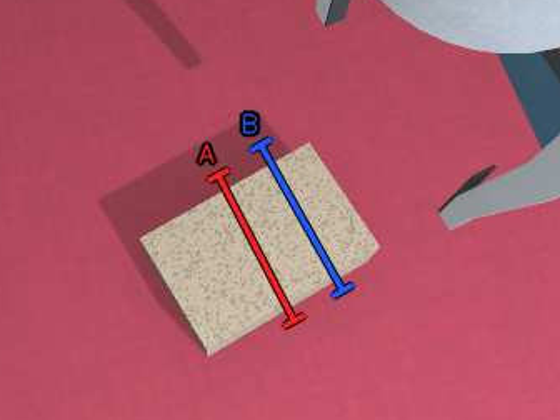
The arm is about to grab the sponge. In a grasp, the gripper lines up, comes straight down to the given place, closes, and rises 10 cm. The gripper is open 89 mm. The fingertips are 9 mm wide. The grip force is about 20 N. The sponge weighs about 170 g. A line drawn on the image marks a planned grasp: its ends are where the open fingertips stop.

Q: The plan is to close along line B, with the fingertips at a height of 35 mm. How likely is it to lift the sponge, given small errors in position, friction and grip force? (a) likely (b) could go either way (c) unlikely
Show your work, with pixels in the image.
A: Open fingertips: [260, 144] and [342, 290]
Way in: clear.
Between the pads: nothing. They close 5 mm short of it.
Answer: c
